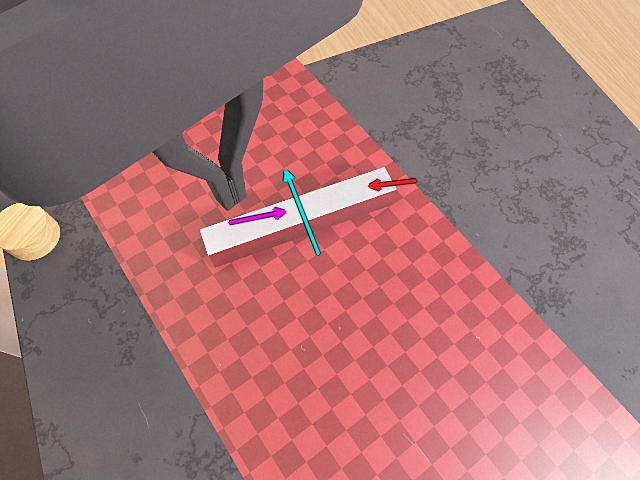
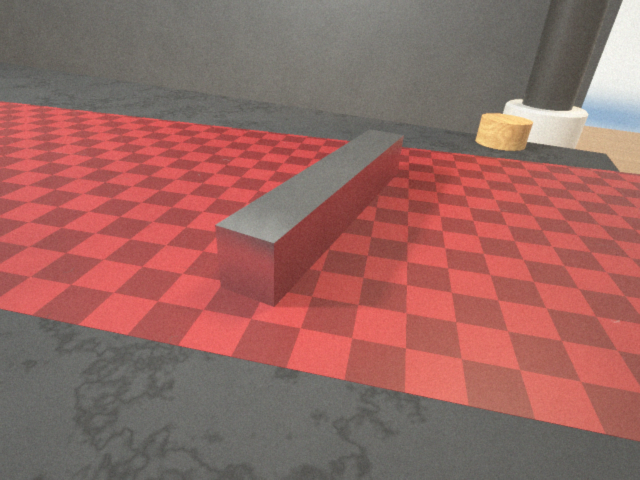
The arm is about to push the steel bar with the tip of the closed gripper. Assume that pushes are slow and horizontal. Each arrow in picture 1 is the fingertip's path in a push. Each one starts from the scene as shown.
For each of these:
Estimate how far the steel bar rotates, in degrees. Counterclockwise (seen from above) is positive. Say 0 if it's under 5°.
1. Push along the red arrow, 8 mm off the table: 0
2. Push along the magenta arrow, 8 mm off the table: 0
